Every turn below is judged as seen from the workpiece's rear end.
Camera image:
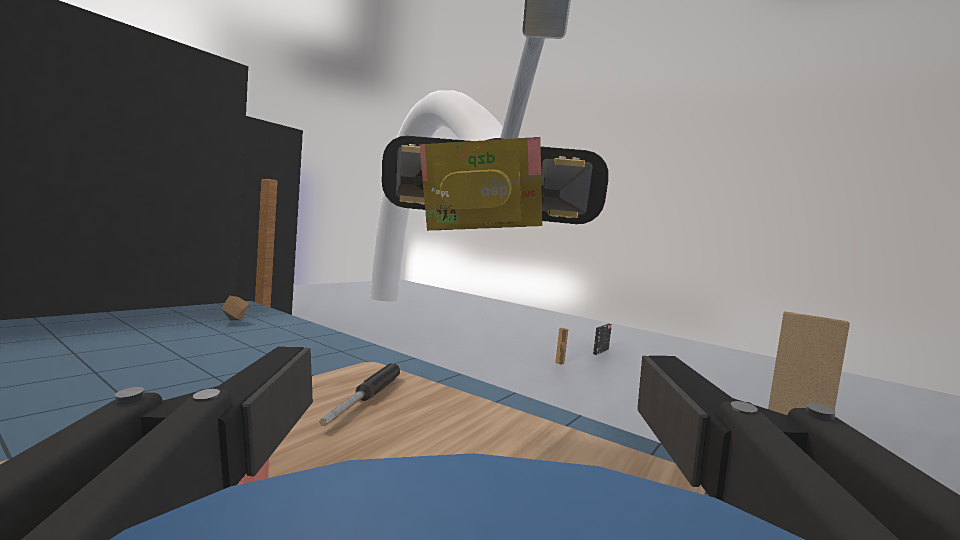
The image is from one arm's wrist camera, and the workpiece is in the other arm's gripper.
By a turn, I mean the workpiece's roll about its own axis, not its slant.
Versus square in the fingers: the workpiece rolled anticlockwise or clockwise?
Clockwise

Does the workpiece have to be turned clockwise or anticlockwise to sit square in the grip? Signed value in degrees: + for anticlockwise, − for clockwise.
8
